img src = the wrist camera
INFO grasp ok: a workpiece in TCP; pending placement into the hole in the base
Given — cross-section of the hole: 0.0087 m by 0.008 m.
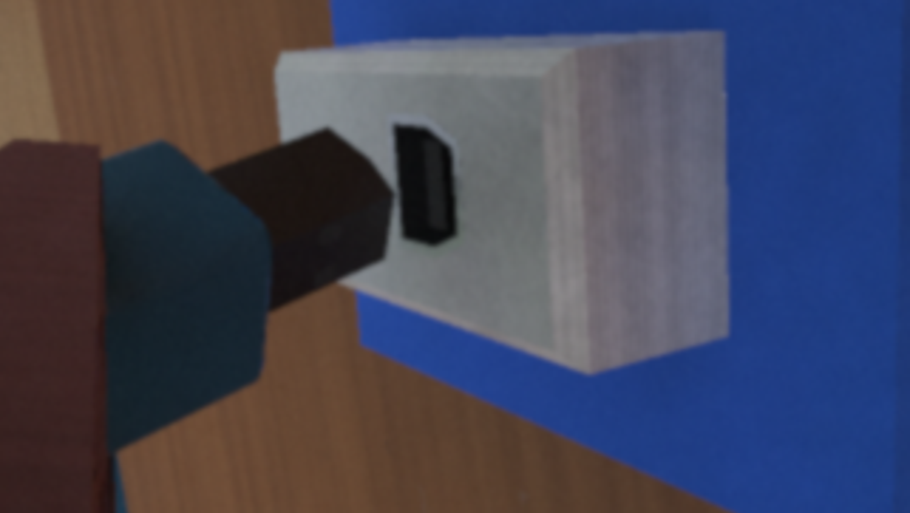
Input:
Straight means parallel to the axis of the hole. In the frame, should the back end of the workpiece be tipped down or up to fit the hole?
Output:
up
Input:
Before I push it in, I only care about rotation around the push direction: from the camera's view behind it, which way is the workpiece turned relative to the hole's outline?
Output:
Clockwise
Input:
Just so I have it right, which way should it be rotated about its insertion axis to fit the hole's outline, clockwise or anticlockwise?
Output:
Anticlockwise
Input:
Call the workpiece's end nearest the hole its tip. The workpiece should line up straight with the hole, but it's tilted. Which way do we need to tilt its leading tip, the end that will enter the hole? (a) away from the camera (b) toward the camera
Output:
b
